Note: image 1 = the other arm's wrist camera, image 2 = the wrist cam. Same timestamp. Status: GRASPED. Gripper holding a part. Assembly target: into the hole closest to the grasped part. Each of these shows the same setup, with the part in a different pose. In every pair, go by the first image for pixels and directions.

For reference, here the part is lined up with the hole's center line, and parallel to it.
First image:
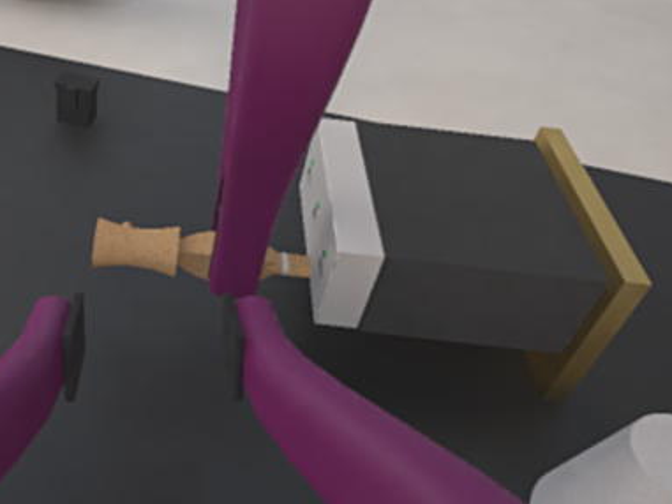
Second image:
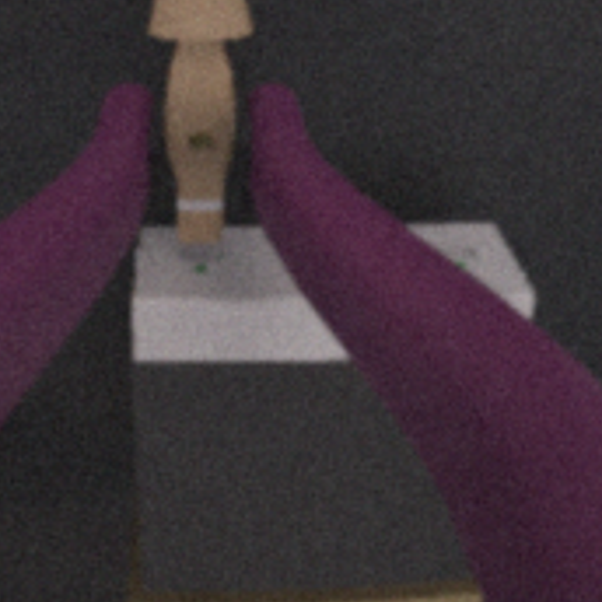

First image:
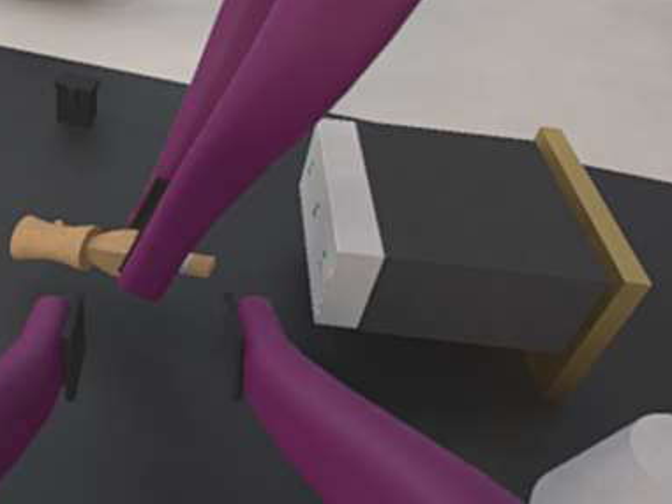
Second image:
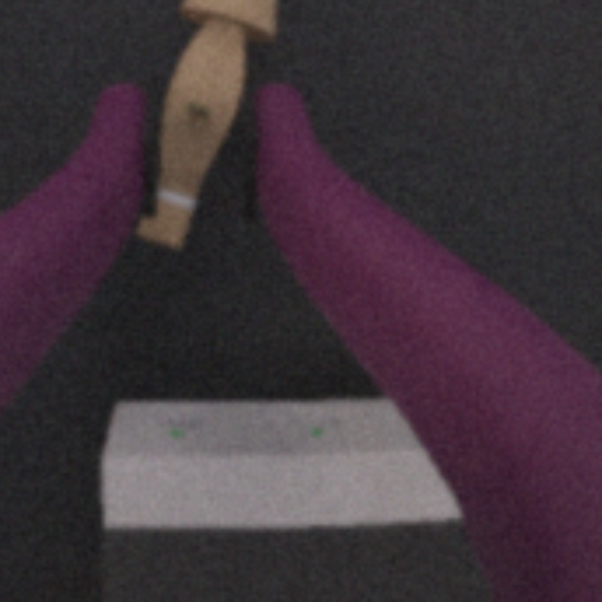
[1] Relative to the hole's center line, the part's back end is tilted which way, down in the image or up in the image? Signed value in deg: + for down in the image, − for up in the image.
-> -2
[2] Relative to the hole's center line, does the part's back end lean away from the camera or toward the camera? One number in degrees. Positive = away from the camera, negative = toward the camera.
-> +21

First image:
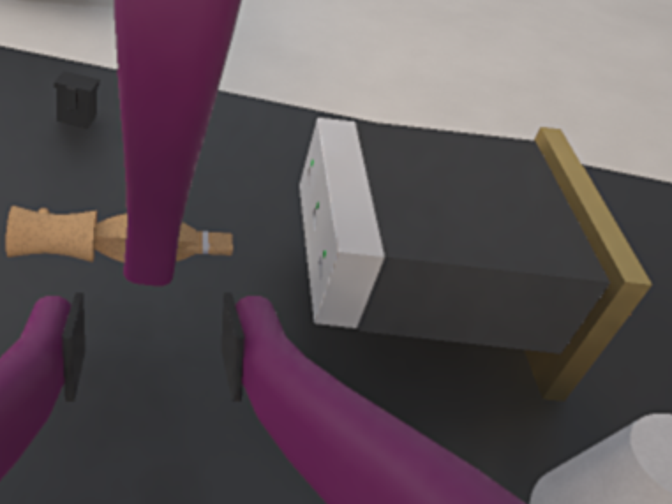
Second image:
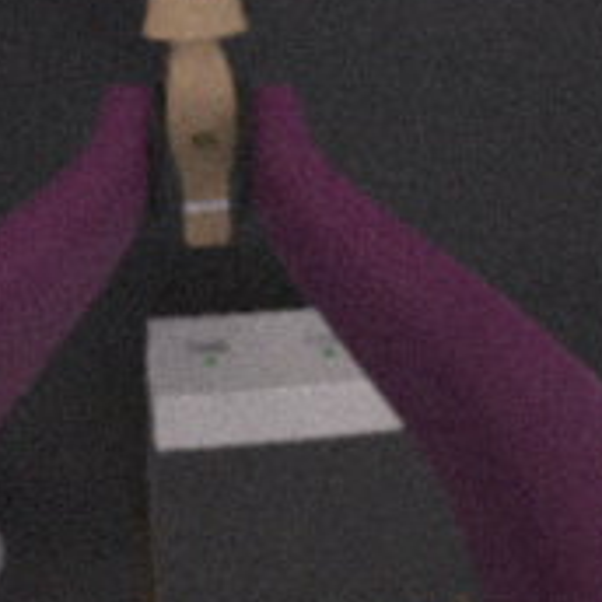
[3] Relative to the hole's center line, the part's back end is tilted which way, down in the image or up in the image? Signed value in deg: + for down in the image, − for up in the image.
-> +3
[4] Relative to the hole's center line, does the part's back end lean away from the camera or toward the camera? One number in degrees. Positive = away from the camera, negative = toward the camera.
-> -2

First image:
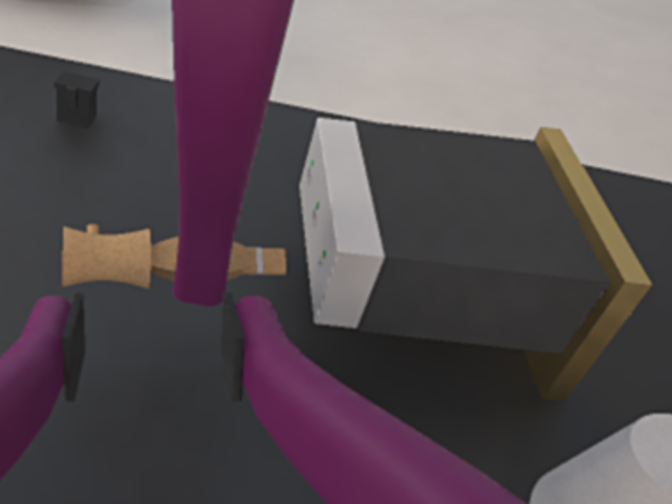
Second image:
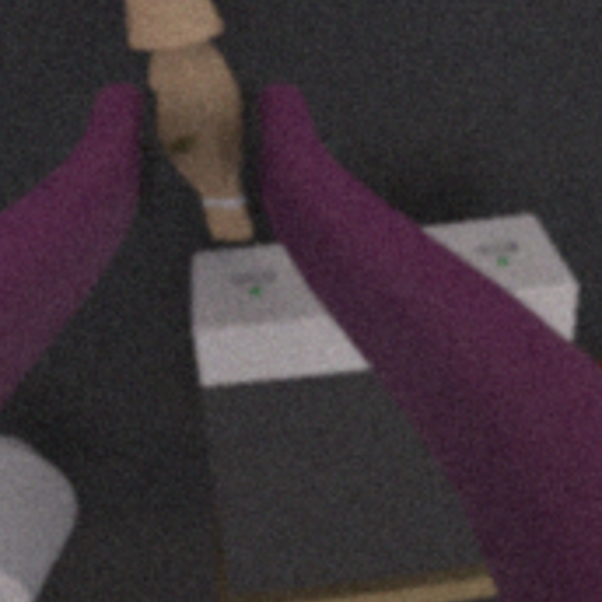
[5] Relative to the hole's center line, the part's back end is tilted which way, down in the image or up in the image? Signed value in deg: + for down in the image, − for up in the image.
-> +5
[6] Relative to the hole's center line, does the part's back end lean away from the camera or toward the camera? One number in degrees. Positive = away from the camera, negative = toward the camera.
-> -6
